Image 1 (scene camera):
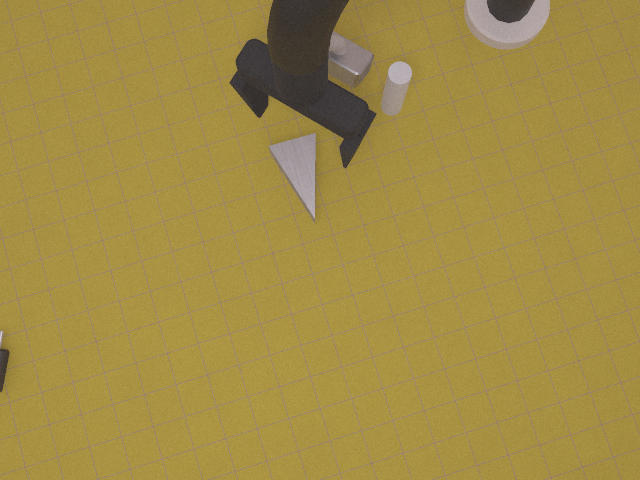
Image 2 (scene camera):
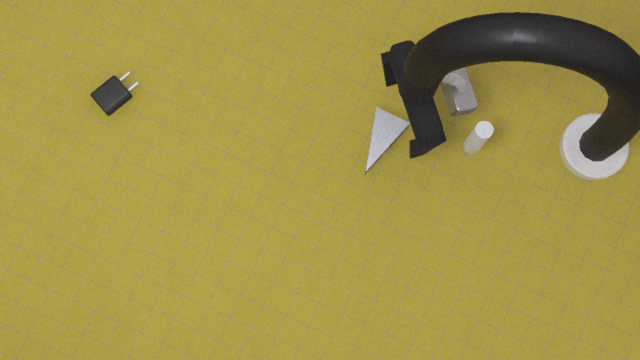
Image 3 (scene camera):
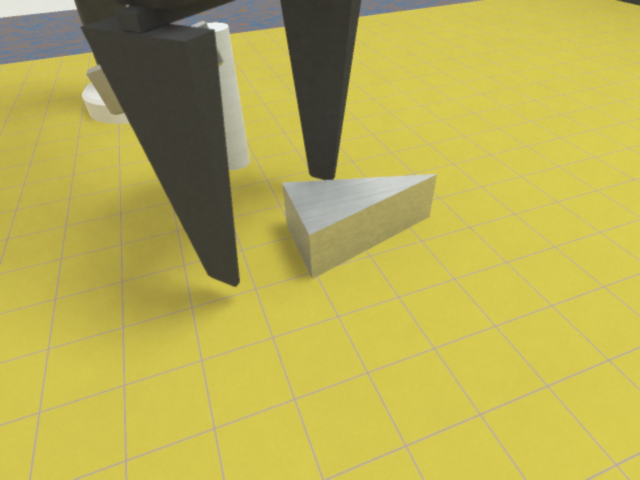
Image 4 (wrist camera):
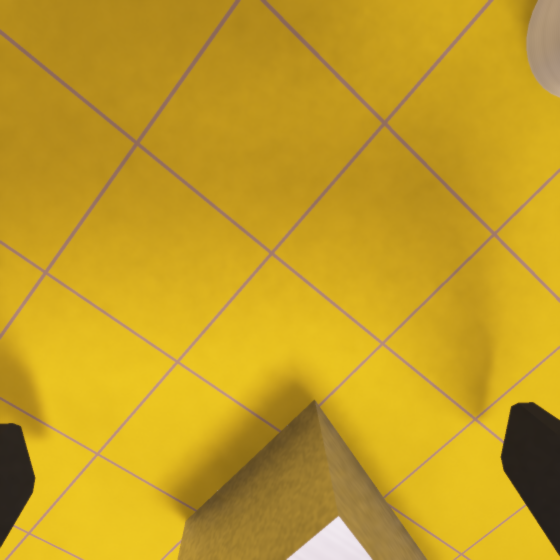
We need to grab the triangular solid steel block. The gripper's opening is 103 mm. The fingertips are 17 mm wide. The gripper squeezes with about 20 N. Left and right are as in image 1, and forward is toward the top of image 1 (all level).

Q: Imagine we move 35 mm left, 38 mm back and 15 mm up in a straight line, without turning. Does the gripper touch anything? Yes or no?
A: Yes
